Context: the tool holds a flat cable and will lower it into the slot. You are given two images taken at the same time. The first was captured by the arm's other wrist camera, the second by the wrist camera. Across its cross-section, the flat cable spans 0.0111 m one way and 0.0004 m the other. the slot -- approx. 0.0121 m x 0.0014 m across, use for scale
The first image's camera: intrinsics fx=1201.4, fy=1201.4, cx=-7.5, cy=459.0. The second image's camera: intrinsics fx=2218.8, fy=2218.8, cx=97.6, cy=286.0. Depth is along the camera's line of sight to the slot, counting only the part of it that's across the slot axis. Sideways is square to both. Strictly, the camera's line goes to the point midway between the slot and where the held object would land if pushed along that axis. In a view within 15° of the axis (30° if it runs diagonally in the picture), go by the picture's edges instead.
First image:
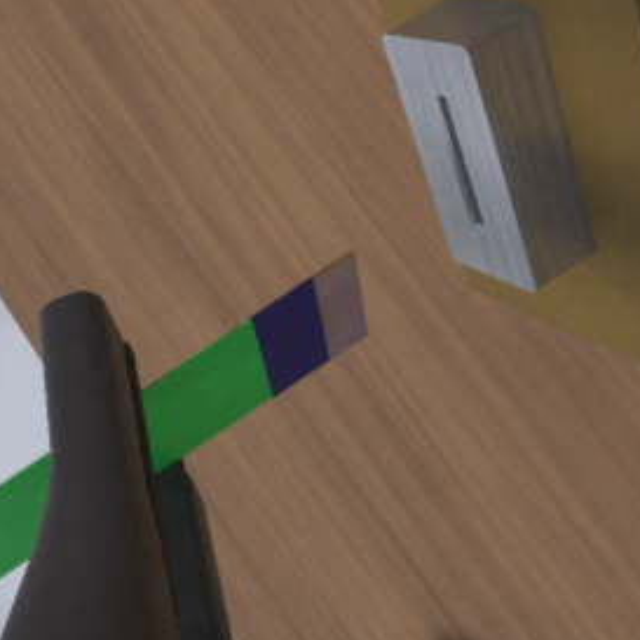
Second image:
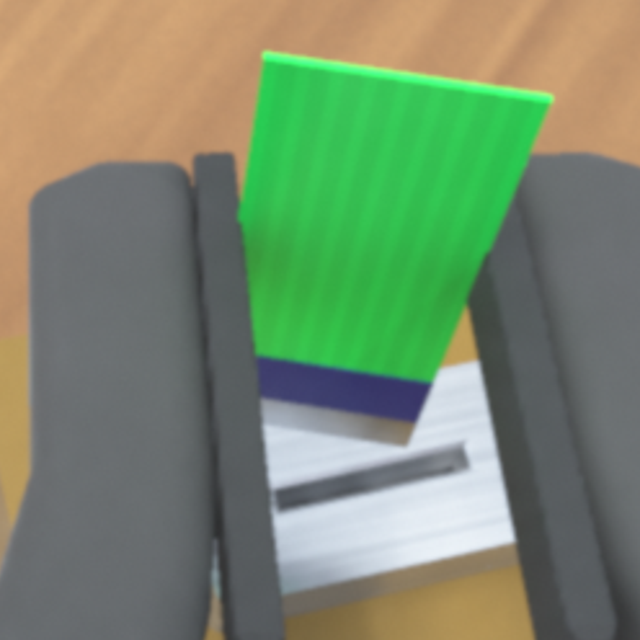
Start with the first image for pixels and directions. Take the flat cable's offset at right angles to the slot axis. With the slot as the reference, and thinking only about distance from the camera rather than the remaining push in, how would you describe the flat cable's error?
Further from the camera than the target

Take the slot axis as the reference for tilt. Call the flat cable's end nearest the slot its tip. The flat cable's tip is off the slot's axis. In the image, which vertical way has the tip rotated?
Up

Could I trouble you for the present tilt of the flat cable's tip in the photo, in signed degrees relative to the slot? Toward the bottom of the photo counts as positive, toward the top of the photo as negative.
-2°

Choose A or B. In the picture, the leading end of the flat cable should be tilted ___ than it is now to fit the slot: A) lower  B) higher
A

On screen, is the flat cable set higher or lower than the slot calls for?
lower

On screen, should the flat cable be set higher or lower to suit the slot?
higher

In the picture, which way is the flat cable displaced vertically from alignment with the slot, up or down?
Down

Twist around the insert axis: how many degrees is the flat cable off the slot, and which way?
23°, clockwise

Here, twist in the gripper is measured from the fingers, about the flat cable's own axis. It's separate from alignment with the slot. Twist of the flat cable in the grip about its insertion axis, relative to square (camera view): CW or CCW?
CW
